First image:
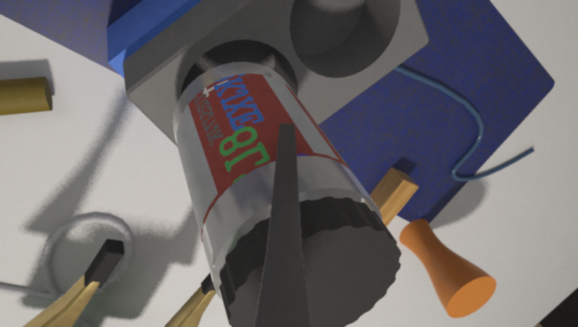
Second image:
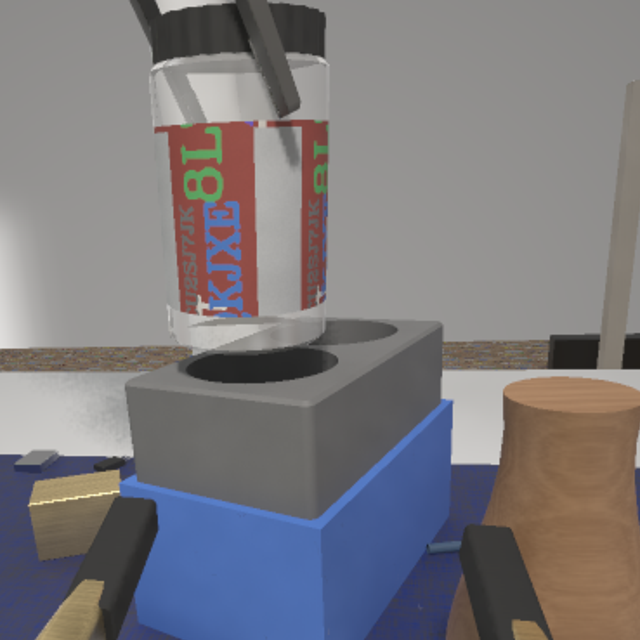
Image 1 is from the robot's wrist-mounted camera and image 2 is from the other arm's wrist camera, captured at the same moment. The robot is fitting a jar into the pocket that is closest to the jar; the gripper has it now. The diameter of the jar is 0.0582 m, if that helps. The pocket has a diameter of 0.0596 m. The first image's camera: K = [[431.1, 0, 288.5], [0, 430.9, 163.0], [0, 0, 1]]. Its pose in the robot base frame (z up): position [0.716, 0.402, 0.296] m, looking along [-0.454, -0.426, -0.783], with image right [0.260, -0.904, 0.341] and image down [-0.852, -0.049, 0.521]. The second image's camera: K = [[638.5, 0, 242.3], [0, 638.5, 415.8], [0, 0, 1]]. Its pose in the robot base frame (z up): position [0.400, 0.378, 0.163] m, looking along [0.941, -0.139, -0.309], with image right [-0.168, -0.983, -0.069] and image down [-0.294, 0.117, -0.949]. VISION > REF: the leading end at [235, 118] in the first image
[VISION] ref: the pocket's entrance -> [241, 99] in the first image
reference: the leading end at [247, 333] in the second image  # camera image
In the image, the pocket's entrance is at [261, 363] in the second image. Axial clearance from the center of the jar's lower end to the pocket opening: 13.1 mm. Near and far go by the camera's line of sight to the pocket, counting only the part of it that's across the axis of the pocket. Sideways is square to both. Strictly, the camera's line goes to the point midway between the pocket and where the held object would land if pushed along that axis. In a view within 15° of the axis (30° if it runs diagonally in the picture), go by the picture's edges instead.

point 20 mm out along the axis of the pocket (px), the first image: [252, 117]
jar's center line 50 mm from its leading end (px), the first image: [267, 184]
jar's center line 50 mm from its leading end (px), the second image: [243, 193]
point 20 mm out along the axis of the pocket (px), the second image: [258, 312]
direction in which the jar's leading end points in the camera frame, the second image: [0.03, 0.92, 0.39]
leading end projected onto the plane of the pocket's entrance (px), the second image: [249, 367]
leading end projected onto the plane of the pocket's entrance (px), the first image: [229, 106]

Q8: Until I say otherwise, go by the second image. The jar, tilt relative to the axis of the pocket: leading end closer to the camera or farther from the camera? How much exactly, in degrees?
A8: farther, 5°

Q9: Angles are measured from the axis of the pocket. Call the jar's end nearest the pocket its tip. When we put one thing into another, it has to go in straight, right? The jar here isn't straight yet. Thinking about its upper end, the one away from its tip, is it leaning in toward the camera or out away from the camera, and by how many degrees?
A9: In toward the camera, 5 degrees.

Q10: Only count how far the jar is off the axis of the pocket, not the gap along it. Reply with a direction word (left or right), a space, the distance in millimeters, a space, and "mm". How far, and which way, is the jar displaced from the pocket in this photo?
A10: left 4.6 mm

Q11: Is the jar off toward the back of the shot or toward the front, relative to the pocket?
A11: Toward the front

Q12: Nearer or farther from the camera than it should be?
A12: nearer

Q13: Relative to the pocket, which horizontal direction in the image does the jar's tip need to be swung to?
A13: Right

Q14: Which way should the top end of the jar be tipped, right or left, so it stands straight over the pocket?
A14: It should be tipped left.
